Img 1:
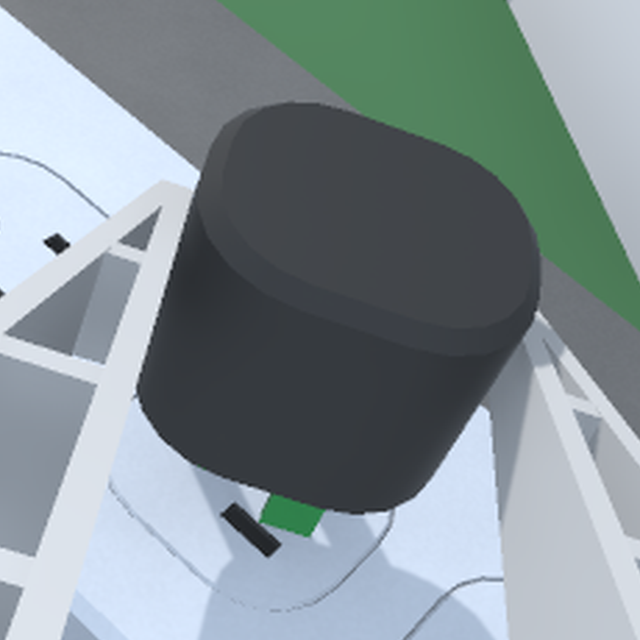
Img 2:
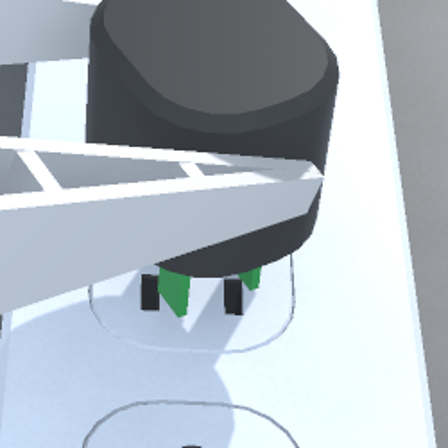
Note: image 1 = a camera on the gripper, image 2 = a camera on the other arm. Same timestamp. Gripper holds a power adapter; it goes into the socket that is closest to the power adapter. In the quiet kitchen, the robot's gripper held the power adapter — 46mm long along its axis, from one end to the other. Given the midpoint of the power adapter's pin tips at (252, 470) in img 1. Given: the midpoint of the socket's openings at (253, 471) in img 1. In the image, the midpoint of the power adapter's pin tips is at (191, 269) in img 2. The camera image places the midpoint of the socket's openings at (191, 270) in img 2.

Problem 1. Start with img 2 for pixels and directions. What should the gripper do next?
Twist the power adapter 30 deg clockwise, as seen from its back end. Then guide it straight in.
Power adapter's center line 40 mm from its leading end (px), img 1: (362, 247)
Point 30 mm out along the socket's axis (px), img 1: (332, 312)
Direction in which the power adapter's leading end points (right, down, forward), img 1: [-0.33, 0.68, 0.65]
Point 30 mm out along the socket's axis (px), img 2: (206, 123)
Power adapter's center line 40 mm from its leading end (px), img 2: (211, 68)
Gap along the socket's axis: 0 mm
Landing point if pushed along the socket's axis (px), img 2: (191, 270)
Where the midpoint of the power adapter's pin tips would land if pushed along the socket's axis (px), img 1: (252, 471)
